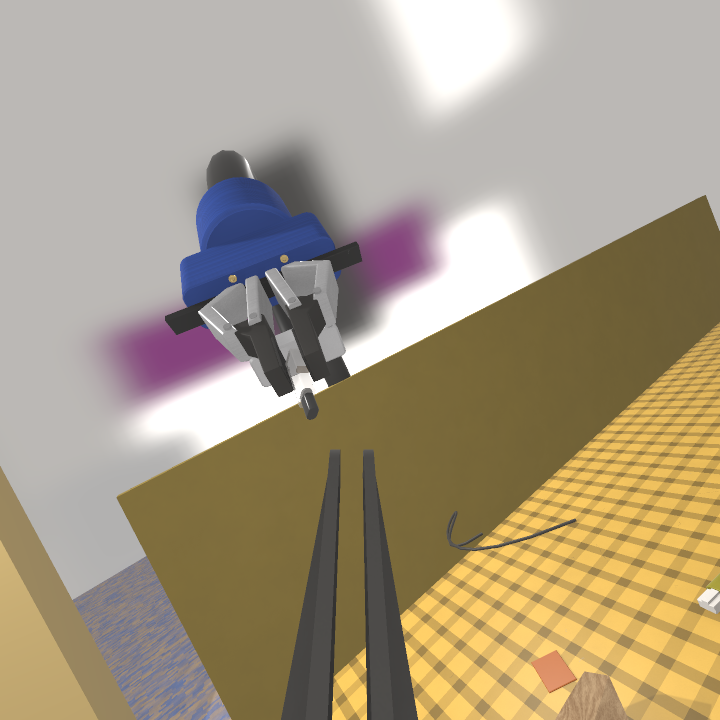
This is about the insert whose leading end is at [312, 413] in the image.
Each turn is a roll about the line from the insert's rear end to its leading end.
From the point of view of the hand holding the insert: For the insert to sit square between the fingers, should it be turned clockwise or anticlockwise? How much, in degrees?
31° clockwise
